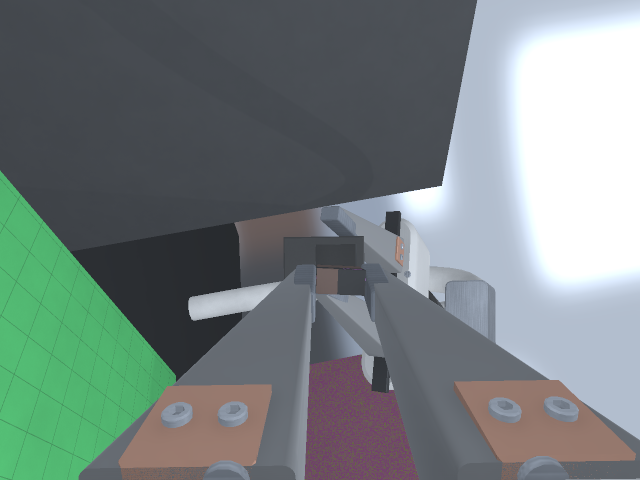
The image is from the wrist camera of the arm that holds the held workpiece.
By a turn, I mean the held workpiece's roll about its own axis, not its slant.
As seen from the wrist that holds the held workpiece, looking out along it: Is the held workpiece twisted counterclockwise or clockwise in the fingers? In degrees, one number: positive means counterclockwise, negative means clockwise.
-4
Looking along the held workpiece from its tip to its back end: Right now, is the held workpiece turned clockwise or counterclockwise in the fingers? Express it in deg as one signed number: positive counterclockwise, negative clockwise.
4
